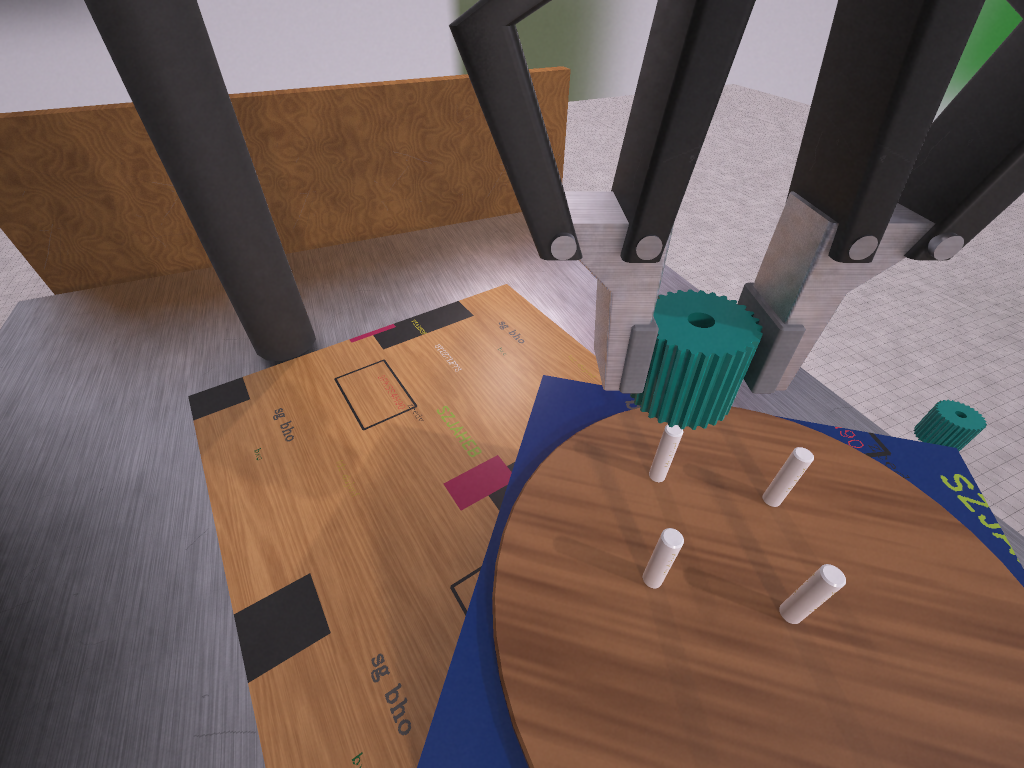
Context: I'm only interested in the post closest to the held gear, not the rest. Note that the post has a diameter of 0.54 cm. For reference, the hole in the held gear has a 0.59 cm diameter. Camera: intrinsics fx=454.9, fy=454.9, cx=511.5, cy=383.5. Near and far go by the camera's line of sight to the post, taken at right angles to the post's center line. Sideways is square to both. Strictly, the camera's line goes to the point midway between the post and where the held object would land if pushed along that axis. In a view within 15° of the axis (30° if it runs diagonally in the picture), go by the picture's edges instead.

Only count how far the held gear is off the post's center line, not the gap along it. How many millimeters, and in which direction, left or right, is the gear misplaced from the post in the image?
2.2 mm, left
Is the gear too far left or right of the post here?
left
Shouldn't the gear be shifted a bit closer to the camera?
No
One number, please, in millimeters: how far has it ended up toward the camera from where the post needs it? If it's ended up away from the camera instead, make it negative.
+8.2 mm
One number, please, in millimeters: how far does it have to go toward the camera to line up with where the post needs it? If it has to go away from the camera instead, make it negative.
-8.2 mm
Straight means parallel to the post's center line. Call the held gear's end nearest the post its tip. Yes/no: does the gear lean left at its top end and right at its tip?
yes
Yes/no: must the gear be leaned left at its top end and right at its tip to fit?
no
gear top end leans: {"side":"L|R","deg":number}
{"side":"L","deg":1.6}
